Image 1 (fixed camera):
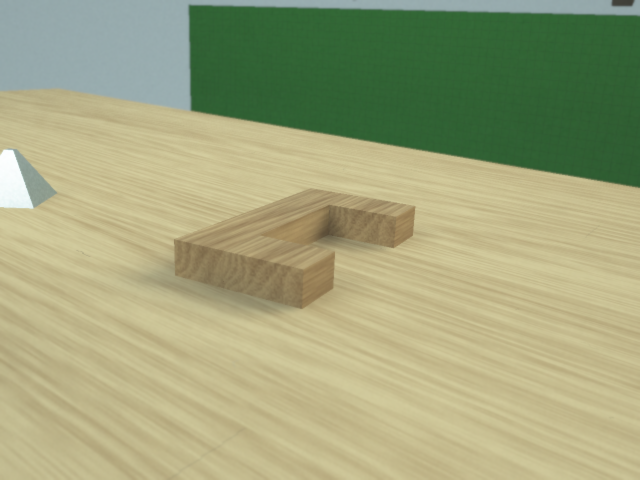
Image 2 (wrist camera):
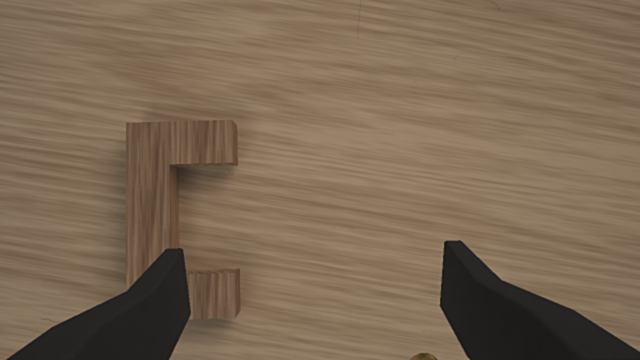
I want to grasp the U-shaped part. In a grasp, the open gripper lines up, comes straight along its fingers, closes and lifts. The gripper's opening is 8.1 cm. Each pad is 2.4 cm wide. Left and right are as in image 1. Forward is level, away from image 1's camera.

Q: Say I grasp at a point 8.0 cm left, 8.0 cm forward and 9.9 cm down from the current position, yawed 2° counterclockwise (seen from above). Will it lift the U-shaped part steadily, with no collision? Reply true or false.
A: true
